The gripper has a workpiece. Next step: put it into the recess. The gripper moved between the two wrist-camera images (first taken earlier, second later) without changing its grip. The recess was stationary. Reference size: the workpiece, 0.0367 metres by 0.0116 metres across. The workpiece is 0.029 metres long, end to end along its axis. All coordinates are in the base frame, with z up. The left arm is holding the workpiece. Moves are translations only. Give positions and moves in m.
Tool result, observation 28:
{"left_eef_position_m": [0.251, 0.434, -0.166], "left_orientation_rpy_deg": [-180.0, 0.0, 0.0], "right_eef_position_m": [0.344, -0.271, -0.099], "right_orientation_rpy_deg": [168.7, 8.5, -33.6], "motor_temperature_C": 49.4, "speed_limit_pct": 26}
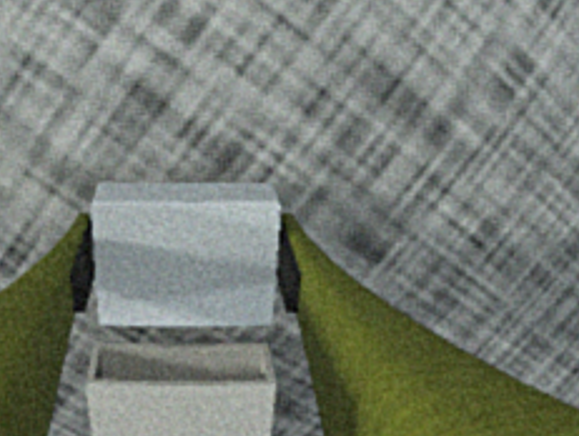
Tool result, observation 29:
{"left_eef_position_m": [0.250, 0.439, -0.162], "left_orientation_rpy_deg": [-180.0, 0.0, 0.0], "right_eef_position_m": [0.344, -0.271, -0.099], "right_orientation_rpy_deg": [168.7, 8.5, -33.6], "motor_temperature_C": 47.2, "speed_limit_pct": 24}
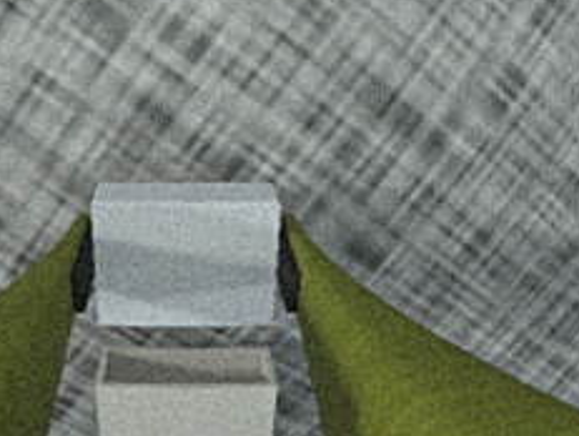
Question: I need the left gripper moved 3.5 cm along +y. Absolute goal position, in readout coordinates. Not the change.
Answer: [0.250, 0.474, -0.162]
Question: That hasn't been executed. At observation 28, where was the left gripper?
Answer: [0.251, 0.434, -0.166]
